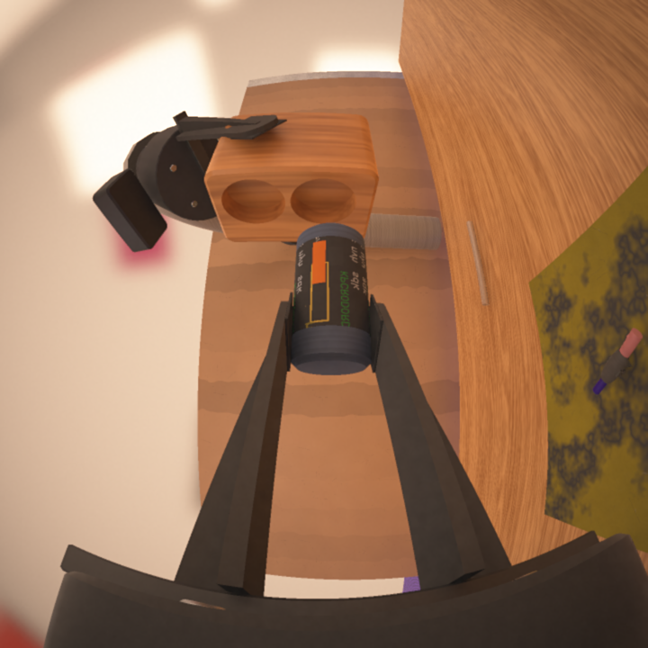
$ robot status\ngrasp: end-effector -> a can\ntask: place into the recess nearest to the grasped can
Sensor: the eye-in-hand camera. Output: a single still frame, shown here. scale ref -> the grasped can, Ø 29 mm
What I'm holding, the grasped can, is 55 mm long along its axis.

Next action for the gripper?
Move the can 3 mm to the left. Then slide it straight in.
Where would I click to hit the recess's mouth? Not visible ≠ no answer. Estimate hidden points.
[323, 202]
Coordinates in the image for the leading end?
[330, 241]
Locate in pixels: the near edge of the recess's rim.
[322, 178]
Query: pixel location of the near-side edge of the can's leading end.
[331, 222]
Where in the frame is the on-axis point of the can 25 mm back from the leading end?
[331, 292]
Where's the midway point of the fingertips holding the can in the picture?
[330, 317]
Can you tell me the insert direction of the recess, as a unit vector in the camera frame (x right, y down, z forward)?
[0.01, -0.94, 0.35]
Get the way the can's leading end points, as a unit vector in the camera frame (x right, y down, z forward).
[0.01, -0.94, 0.34]
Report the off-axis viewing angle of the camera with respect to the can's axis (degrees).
53
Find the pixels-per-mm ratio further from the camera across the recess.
1.4
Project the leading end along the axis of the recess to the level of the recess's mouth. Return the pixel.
[330, 203]
